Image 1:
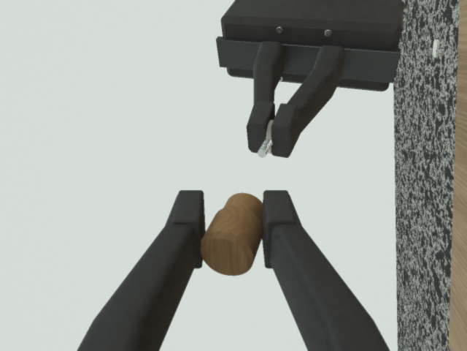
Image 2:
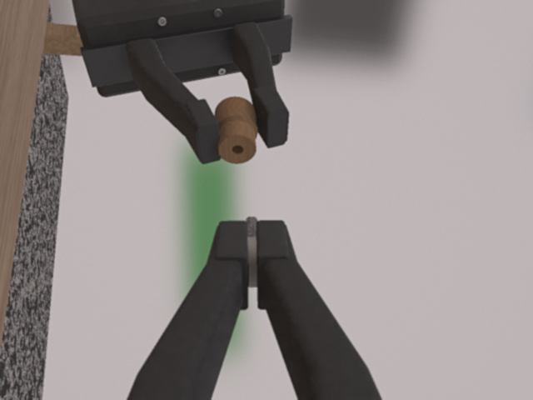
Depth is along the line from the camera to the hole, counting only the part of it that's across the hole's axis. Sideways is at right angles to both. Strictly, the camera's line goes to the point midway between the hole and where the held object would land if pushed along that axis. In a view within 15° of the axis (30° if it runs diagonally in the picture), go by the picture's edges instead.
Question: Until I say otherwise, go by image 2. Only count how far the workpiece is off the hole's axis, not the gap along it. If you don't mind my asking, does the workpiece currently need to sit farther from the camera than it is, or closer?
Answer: farther
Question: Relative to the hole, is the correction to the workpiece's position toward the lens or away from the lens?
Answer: Away from the lens
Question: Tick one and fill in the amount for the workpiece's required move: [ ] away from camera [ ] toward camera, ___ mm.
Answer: Away from camera, 3.8 mm
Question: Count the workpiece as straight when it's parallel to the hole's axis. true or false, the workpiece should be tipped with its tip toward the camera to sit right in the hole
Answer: true
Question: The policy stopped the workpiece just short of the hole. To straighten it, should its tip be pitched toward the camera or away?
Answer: Its tip should be pitched toward the camera.
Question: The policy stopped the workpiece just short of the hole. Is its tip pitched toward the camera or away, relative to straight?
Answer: Its tip is pitched away from the camera.
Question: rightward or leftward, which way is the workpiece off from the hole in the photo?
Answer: rightward
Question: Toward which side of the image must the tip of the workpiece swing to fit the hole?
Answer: Left
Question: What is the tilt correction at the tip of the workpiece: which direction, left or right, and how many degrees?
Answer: Left, 3°
